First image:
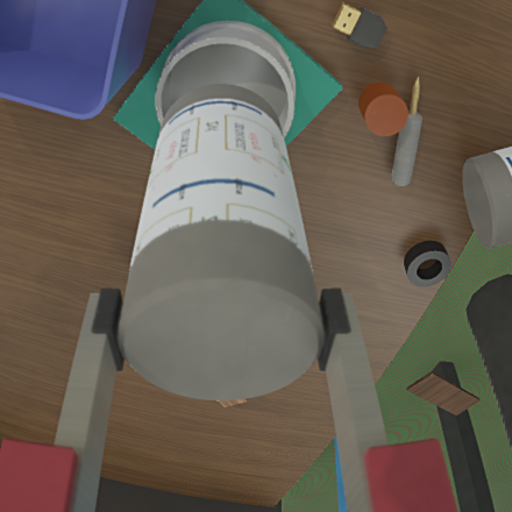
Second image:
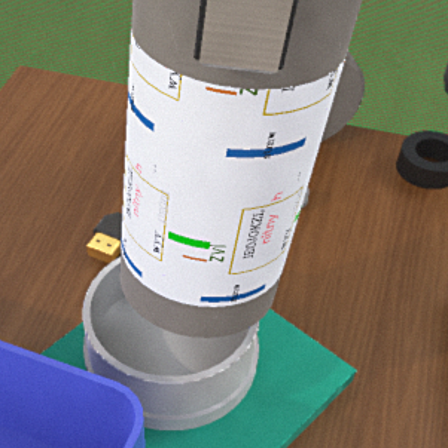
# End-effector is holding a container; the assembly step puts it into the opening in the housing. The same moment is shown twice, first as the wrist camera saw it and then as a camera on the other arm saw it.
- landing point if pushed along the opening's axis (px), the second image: x=195, y=310
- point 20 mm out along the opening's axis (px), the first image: x=220, y=121
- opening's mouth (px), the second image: x=170, y=308
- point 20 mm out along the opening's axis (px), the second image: x=170, y=275
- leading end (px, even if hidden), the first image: x=221, y=138
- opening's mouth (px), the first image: x=224, y=106
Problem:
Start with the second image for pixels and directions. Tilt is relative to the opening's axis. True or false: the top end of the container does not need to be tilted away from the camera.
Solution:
True
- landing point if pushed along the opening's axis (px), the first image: x=224, y=124
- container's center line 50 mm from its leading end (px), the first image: x=221, y=201
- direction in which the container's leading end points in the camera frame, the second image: [-0.06, 0.66, 0.75]
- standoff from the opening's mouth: 17.4 mm
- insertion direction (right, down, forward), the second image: [0.03, 0.60, 0.80]
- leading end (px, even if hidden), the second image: x=197, y=282
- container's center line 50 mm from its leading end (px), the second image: x=215, y=174
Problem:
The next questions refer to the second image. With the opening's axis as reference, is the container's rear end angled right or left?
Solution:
right
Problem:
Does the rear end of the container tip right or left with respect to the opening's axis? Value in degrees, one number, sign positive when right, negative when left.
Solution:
5
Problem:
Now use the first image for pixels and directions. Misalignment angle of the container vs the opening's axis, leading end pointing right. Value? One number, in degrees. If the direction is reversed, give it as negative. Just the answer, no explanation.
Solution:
-6
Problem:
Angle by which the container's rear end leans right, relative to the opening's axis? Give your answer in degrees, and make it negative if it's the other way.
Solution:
6
